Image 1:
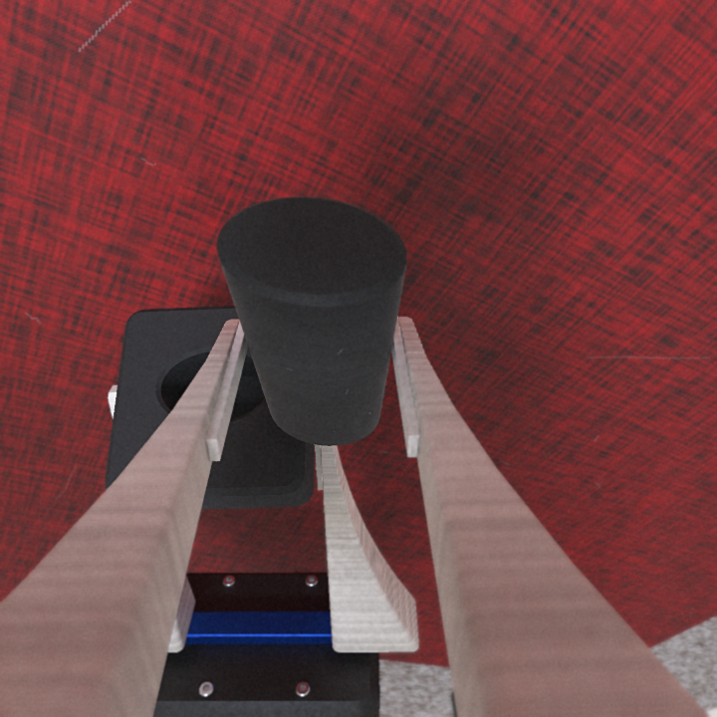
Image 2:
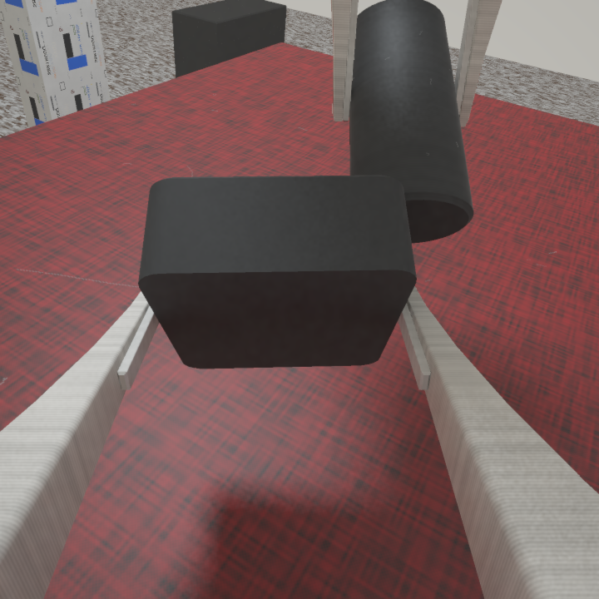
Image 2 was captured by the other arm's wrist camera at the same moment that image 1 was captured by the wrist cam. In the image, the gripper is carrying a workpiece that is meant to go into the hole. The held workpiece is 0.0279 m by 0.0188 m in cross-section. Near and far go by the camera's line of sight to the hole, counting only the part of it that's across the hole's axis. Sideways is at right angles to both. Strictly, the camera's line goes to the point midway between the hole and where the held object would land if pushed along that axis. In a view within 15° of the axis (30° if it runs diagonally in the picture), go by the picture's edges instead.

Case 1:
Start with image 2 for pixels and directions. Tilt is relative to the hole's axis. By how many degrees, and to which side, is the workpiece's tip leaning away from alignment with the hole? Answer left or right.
4 degrees, left

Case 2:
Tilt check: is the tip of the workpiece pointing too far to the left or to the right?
left

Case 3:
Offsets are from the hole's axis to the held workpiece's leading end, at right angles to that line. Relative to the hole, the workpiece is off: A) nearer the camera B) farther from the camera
A

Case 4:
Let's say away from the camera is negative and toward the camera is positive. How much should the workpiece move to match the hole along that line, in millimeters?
-4.1 mm

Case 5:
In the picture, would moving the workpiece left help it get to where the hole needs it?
Yes

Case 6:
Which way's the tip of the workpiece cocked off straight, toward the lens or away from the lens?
Toward

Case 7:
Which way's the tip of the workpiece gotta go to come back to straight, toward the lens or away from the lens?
Away
